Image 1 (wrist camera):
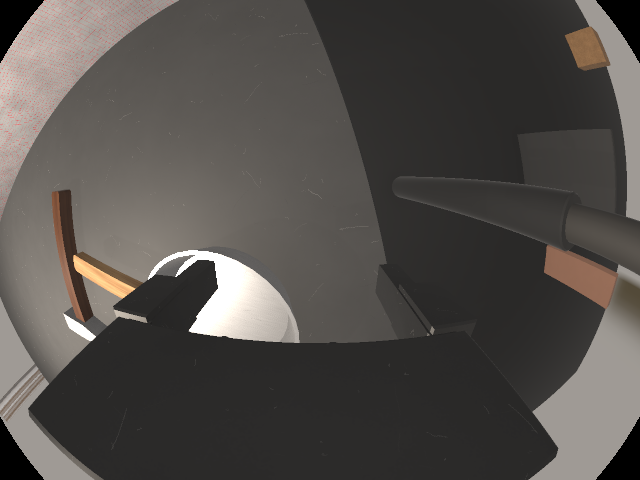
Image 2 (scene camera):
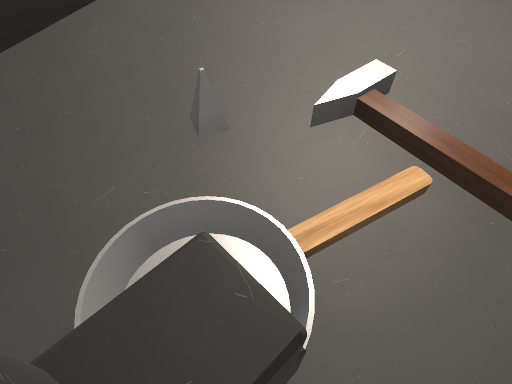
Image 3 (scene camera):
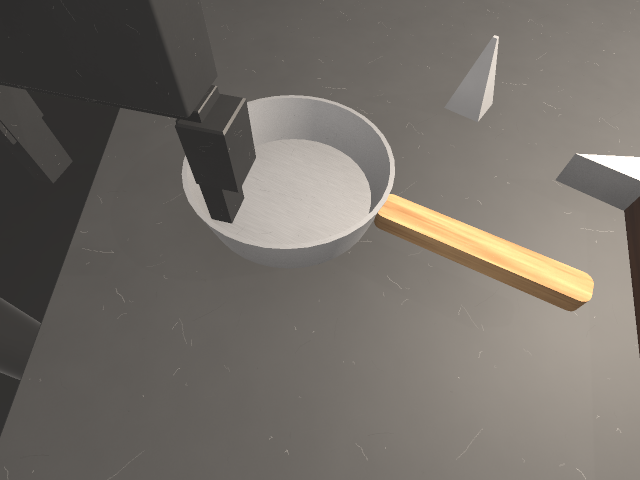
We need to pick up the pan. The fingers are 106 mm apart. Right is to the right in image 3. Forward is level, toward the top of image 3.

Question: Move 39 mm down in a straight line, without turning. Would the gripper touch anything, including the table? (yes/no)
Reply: yes
